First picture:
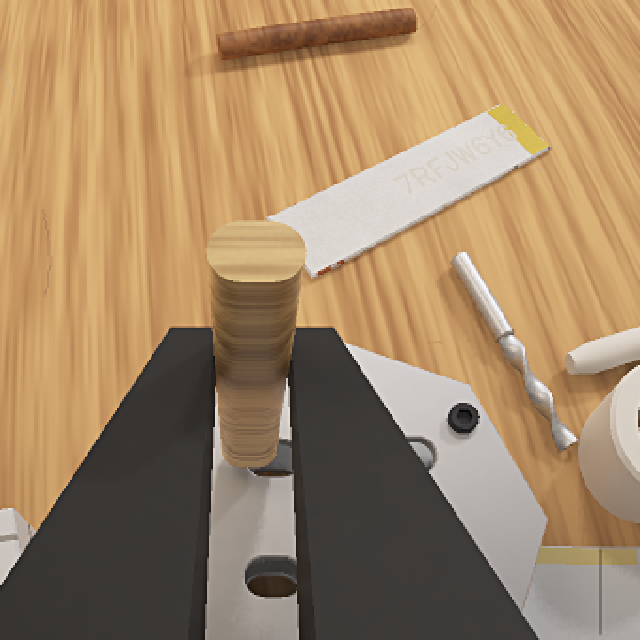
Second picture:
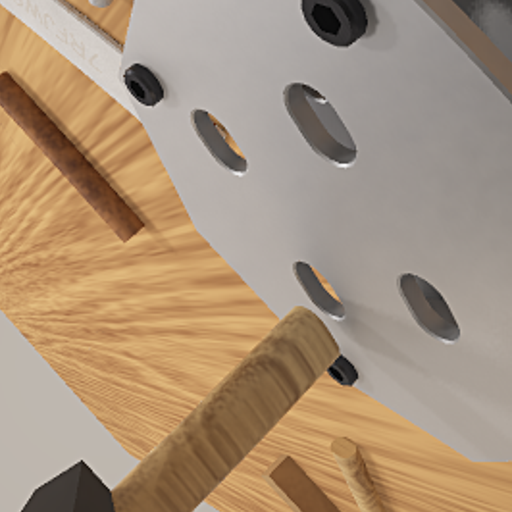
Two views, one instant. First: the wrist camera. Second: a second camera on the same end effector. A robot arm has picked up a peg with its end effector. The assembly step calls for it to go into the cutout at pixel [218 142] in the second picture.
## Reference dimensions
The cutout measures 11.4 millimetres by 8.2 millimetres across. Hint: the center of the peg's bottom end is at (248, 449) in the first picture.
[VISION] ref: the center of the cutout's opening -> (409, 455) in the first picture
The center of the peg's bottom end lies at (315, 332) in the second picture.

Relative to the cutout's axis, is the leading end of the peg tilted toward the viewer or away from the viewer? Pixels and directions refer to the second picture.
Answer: away
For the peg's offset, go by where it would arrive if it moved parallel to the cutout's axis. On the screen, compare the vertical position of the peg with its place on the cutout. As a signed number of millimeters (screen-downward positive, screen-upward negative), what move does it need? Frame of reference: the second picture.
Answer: -30 mm
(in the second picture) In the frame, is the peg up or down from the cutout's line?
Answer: It's down from the line in the frame.
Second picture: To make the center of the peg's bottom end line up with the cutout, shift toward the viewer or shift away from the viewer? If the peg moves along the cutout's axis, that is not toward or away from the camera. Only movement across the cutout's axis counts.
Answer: toward
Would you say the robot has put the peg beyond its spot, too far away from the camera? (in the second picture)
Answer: Yes
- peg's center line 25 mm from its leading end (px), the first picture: (250, 409)
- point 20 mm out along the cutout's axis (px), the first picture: (428, 418)
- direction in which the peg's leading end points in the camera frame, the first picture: [-0.01, 0.58, 0.81]
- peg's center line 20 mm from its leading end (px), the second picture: (231, 421)
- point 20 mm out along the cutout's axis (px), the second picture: (117, 230)
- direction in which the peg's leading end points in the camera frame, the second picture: [0.71, -0.67, 0.21]
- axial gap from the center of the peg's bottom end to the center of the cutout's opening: 4 mm
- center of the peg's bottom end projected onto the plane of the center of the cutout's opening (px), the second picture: (332, 314)
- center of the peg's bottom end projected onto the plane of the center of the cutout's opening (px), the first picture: (249, 455)
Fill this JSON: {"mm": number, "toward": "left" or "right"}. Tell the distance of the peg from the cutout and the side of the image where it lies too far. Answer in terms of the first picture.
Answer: {"mm": 32, "toward": "left"}
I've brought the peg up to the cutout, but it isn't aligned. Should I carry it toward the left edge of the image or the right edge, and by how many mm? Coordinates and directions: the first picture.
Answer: The right edge, 32 mm
